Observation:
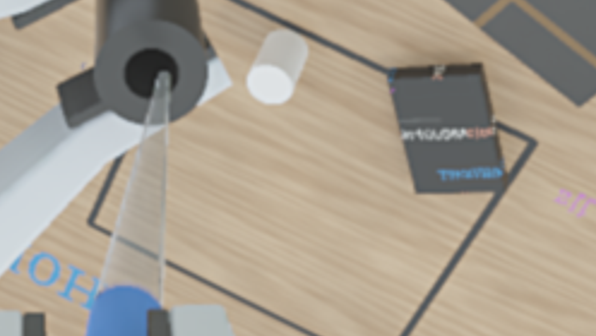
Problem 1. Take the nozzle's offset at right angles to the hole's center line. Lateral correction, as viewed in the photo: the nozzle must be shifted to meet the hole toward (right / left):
Left
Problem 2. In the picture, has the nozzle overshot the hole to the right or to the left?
It has overshot to the right.
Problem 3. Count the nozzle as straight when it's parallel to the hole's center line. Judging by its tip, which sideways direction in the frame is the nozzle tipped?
Right
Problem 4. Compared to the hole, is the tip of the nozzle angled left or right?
Right.
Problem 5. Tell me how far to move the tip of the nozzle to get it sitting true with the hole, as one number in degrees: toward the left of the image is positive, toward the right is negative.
5.3°
